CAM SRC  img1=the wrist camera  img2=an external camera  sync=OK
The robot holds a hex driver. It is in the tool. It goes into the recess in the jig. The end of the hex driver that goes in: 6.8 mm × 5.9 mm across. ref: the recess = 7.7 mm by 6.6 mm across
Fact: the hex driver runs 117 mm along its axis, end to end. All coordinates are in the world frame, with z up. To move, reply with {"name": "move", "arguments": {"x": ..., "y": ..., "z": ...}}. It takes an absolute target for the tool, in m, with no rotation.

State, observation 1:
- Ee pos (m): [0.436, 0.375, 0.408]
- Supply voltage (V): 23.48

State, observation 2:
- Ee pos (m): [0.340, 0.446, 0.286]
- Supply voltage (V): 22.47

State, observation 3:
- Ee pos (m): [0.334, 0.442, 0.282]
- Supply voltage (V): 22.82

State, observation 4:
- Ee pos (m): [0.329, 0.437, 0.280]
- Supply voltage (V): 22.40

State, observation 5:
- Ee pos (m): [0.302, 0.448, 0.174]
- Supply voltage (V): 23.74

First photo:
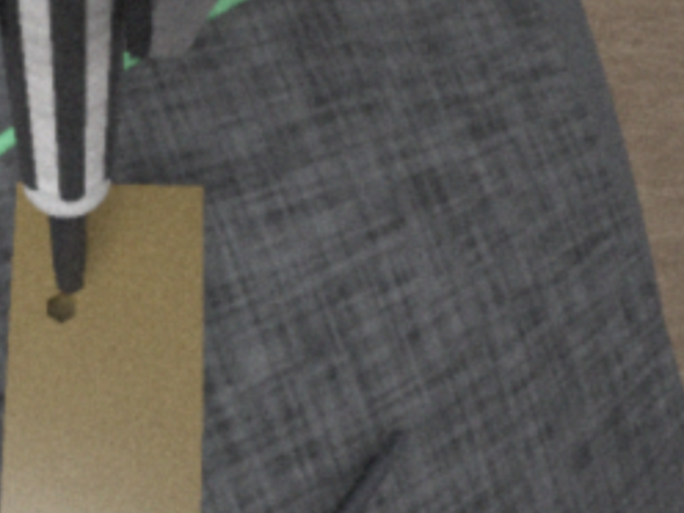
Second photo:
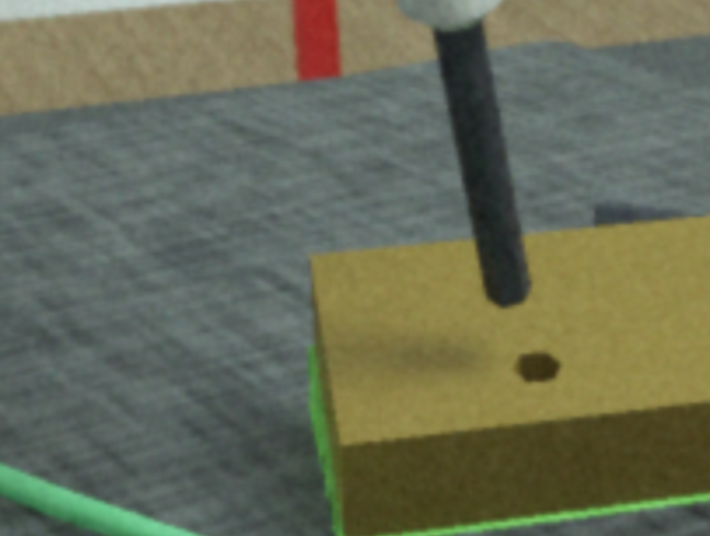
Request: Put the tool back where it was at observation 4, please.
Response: {"name": "move", "arguments": {"x": 0.329, "y": 0.437, "z": 0.280}}

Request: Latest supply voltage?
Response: 23.74 V

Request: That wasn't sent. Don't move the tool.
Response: {"name": "move", "arguments": {"x": 0.302, "y": 0.448, "z": 0.174}}
